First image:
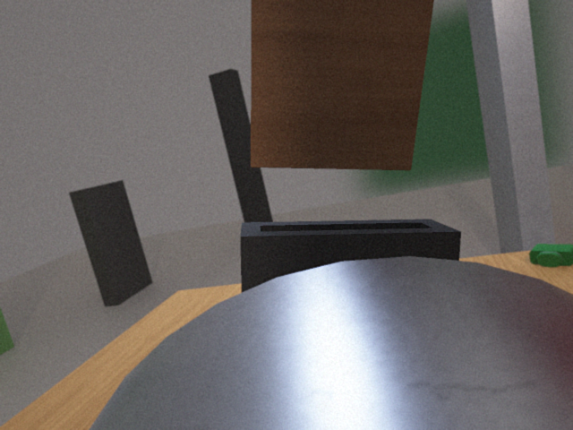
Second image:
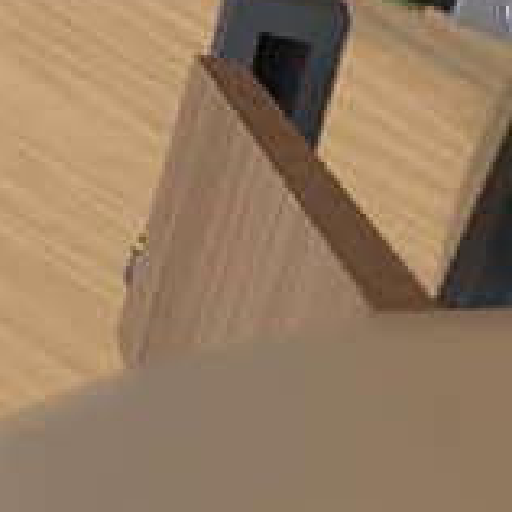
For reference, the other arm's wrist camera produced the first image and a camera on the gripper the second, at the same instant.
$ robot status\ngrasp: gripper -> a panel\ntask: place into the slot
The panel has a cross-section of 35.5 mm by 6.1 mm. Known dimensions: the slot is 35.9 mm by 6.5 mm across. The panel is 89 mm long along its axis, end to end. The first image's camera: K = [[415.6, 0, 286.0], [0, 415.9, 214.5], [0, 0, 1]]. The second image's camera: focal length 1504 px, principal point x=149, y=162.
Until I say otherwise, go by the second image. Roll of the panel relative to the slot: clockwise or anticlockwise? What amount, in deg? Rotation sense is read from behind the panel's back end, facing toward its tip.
2.1 degrees clockwise

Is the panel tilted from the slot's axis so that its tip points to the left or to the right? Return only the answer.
left

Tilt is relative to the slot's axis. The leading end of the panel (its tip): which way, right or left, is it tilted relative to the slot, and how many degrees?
Left, 10.5°

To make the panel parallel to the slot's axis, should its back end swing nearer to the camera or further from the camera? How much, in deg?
0.9 degrees nearer

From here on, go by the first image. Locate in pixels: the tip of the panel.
x=329, y=166

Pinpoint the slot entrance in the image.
x=344, y=226

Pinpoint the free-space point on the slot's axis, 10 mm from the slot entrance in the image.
x=345, y=179

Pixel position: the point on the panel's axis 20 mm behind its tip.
x=336, y=72

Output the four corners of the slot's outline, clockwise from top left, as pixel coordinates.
x=260, y=225, x=420, y=222, x=433, y=228, x=260, y=231

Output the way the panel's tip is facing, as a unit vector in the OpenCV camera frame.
[-0.03, 0.94, 0.34]

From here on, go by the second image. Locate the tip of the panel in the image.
x=178, y=201

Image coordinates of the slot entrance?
x=250, y=173

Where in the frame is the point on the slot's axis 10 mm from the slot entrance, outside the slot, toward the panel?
x=250, y=197

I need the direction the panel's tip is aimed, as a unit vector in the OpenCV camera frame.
[-0.13, -0.29, 0.95]

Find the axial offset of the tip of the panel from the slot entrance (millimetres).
12.5

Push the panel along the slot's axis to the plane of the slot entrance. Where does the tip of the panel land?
x=182, y=172

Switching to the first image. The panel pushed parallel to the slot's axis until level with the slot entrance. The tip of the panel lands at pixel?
x=329, y=220

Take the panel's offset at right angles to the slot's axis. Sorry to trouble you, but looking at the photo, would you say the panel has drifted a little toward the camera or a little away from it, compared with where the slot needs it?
away

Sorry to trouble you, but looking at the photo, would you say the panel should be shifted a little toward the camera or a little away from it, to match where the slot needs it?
toward
